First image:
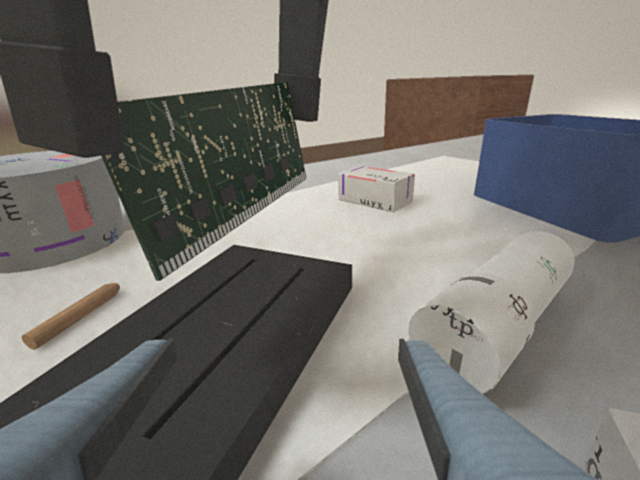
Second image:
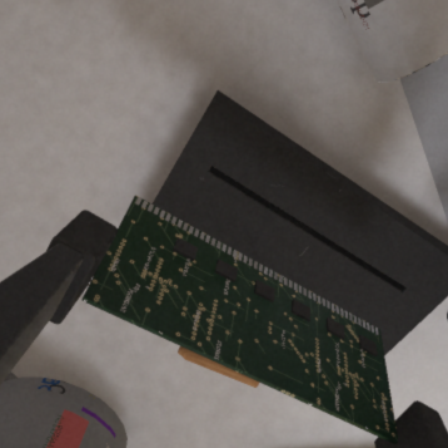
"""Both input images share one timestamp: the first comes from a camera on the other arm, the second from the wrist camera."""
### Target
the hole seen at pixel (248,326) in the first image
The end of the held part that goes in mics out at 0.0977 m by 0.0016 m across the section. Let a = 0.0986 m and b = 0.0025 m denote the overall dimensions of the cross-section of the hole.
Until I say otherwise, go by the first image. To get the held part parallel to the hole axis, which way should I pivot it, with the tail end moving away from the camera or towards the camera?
towards
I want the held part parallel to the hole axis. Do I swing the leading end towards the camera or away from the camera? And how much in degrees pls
away, 3°
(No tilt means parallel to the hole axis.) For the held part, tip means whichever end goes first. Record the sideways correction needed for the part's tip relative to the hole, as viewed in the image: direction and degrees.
Left, 8°
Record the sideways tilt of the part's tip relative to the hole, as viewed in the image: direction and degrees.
Right, 8°
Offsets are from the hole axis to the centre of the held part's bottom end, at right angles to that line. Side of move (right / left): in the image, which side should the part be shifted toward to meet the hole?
Left
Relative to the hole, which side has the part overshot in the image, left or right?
Right
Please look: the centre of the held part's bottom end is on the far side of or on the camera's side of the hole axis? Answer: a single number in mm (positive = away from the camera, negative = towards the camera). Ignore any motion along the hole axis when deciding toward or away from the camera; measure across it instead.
+17.7
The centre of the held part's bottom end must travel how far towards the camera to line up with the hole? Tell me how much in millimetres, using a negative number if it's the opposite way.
+17.7
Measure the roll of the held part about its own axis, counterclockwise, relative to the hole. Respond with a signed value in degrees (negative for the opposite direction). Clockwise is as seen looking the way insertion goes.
0
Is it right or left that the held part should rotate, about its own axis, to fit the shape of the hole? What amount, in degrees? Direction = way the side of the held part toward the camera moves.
0°
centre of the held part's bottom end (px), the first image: (253, 214)
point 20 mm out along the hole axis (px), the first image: (242, 282)
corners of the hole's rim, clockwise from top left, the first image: (299, 268), (303, 269), (155, 432), (148, 429)
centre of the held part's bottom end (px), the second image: (267, 269)
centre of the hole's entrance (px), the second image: (313, 233)
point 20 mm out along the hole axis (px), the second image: (317, 257)
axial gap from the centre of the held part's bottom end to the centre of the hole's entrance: 39.5 mm
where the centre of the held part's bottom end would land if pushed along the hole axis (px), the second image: (269, 218)
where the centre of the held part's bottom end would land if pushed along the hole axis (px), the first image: (264, 298)
